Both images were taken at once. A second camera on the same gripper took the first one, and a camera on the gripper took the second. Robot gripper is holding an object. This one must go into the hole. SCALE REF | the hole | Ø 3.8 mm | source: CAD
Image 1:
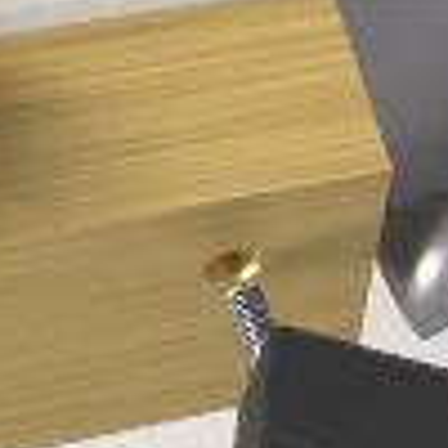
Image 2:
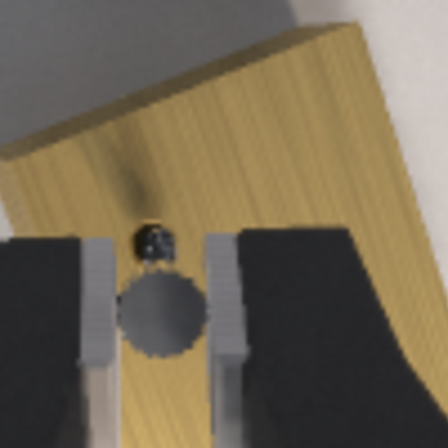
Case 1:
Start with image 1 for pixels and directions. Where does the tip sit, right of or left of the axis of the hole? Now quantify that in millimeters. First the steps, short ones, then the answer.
Tip at (244, 295), hole at (232, 267)
Gap along the axis ≈ 2.6 mm
Pushed straight in, it lands at (236, 266)
Its miss has a component of 3.3 px right
Scale that way ≈ 12.89 px/mm
Offset = 3.3 / 12.89 = 0.3 mm
Answer: 0.3 mm right

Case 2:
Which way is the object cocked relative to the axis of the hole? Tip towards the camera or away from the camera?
away
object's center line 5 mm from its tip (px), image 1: (259, 341)
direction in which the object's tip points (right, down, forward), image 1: [-0.29, -0.77, 0.57]
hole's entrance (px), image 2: (152, 244)
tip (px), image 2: (159, 243)
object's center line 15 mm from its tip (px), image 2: (160, 282)
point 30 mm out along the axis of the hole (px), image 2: (247, 282)
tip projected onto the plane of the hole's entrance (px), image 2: (152, 240)

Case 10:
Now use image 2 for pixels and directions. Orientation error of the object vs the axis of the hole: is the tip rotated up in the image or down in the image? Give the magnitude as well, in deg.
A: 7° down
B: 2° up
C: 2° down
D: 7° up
D

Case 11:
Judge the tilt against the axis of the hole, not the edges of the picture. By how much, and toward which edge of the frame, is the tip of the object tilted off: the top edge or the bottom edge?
7° toward the top edge
